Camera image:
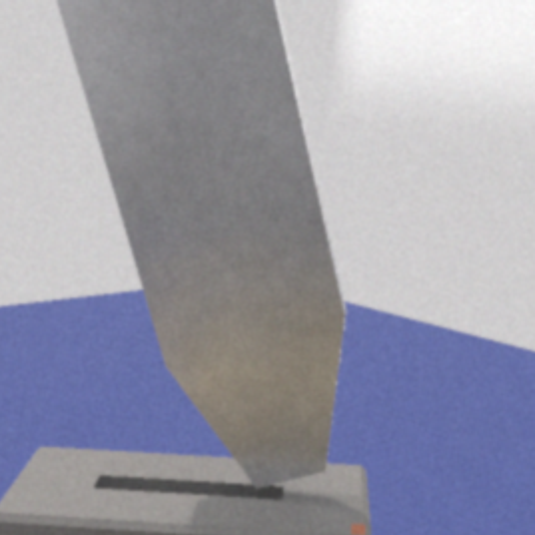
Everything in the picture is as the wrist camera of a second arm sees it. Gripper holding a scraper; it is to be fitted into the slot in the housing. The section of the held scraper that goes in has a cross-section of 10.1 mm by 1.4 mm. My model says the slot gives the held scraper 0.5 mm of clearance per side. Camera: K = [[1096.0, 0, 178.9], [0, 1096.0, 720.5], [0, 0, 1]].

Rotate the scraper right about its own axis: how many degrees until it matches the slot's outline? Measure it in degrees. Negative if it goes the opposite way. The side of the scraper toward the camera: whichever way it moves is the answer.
+3.3

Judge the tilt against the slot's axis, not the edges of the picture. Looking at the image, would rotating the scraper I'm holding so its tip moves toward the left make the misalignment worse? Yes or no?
No

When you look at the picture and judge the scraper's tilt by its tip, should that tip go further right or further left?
The tip should go further left.

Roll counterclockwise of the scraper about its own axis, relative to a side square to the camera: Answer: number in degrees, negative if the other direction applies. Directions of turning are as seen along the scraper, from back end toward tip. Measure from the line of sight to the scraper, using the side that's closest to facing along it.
-9.4

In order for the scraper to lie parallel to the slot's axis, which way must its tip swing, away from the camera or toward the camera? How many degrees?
Away, 3.9 degrees

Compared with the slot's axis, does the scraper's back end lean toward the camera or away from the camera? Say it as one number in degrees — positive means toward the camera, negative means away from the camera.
-3.9
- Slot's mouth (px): (189, 487)
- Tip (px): (291, 478)
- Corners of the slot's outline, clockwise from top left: (99, 474), (284, 486), (282, 500), (92, 488)
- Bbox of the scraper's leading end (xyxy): [256, 468, 326, 488]
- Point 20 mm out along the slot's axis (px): (199, 92)
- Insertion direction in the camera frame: [-0.02, 0.85, 0.53]
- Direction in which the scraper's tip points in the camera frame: [0.29, 0.85, 0.43]

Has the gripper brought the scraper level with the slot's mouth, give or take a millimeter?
Yes
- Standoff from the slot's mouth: 0.8 mm
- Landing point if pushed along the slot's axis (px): (290, 491)
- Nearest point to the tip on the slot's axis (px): (189, 473)
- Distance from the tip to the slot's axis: 5.9 mm
